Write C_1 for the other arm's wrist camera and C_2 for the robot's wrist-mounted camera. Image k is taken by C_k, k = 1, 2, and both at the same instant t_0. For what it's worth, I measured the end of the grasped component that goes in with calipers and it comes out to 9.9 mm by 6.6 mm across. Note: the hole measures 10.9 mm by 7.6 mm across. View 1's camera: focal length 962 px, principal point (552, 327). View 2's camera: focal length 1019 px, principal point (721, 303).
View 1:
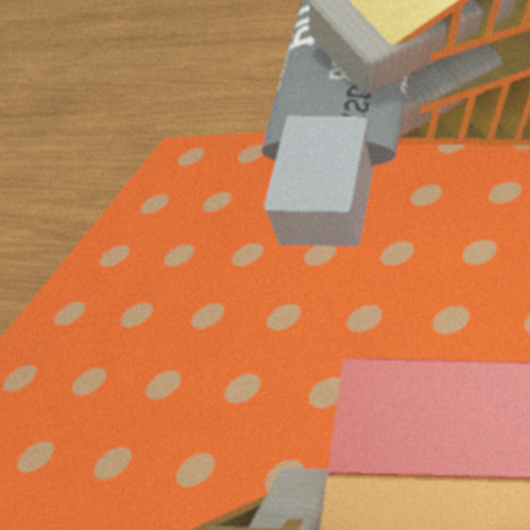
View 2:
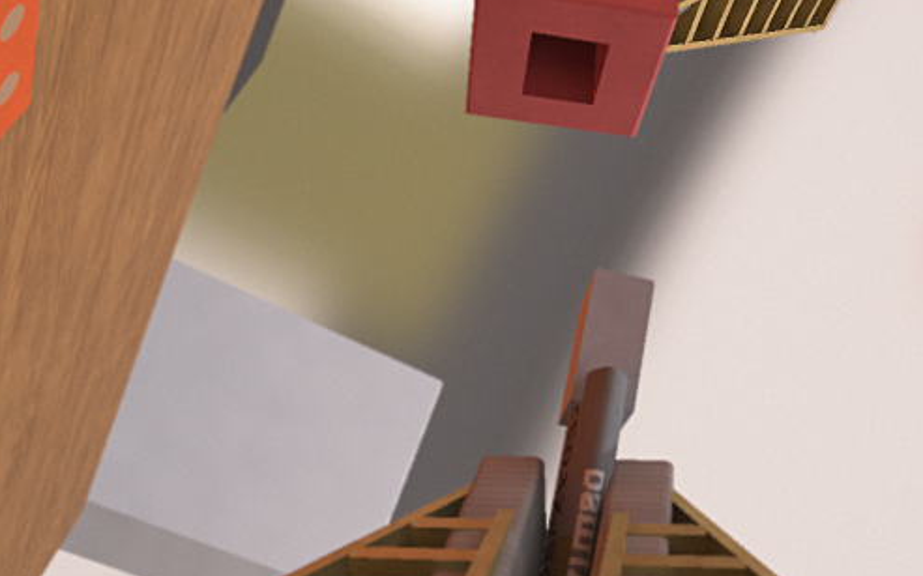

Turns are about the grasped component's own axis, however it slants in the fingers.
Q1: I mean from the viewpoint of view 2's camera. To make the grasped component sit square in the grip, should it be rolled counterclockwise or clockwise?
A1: counterclockwise
